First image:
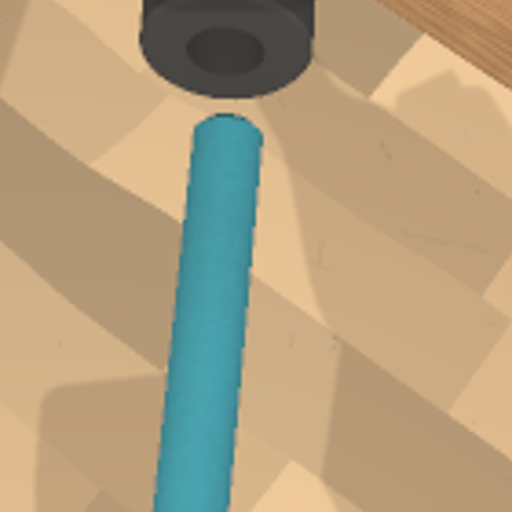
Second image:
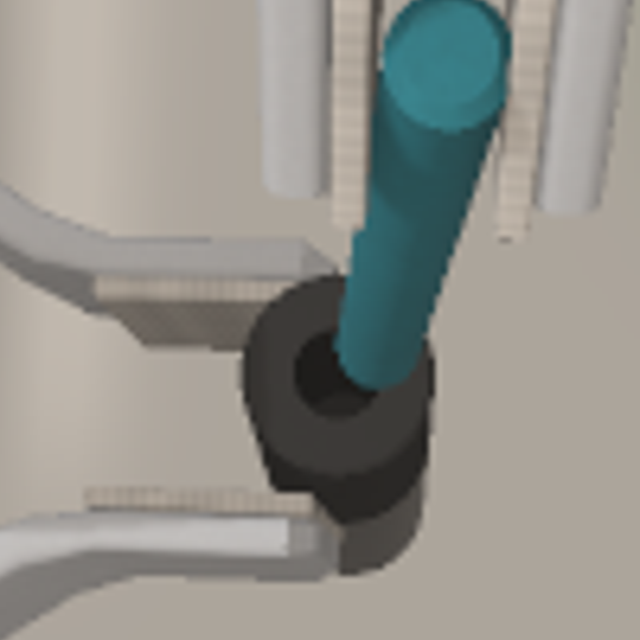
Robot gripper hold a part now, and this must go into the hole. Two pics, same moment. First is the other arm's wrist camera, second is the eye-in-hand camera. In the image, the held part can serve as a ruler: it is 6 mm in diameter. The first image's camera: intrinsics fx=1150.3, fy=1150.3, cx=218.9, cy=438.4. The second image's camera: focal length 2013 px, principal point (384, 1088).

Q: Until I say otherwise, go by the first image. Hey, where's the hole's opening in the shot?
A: (225, 52)
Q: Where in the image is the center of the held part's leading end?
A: (228, 126)
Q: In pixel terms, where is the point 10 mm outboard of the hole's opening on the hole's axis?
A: (217, 155)
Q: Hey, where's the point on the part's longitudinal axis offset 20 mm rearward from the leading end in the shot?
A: (207, 346)
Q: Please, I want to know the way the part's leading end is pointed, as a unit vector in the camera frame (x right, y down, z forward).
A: [0.09, -0.97, 0.23]
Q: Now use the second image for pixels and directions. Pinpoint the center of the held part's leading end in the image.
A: (377, 348)
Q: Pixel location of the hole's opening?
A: (337, 374)
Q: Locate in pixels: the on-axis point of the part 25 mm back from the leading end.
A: (400, 255)
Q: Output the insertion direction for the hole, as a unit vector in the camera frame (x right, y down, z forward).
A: [0.00, -0.11, 0.99]
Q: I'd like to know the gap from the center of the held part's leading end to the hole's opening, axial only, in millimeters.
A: 5
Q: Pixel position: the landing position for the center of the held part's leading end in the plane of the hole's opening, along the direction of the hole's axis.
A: (378, 366)
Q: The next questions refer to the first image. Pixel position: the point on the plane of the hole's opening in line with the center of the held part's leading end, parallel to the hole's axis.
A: (232, 73)
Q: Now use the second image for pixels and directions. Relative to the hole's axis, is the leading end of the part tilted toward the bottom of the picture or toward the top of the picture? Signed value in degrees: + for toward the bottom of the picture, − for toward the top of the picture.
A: -2
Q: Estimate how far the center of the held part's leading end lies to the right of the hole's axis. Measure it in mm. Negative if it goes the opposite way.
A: 3
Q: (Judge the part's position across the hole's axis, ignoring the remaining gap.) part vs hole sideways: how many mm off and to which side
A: 3 mm, right
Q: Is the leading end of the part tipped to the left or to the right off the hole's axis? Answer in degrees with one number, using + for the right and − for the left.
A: -4
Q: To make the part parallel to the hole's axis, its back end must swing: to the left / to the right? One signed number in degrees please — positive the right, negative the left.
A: -4
